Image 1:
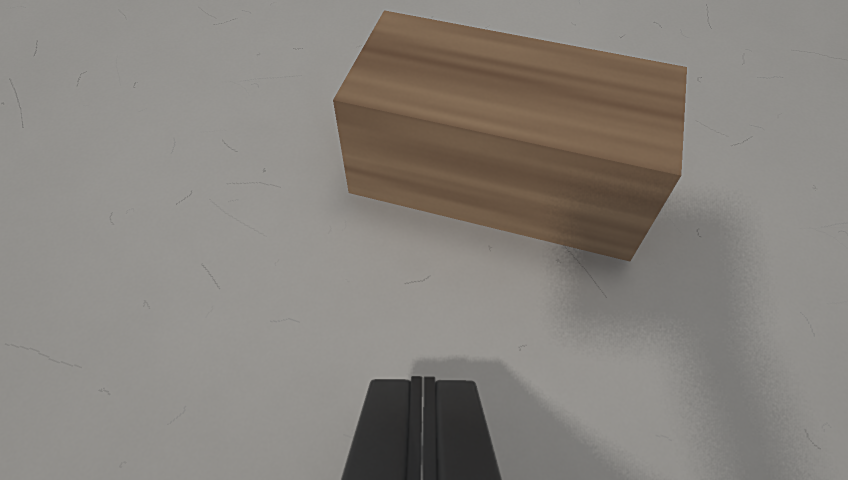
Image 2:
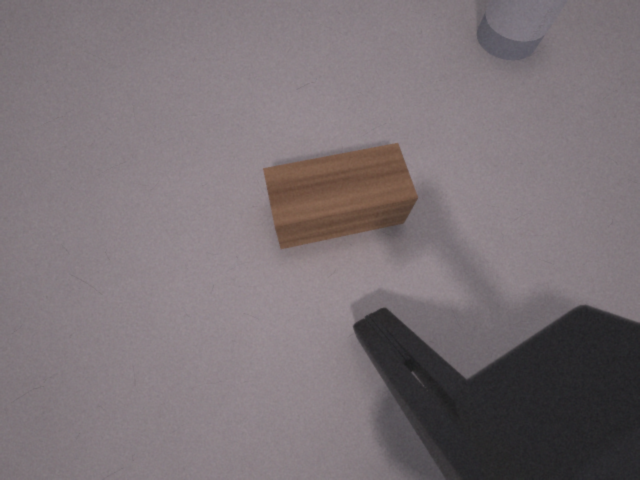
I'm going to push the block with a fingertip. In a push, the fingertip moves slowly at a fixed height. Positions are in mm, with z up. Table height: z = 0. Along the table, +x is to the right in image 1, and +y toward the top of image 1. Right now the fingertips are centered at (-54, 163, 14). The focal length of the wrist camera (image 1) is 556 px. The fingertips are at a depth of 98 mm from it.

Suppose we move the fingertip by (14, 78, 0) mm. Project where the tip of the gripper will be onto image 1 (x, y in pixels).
(478, 94)

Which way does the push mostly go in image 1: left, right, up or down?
up

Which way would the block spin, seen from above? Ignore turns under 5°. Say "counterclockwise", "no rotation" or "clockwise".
clockwise
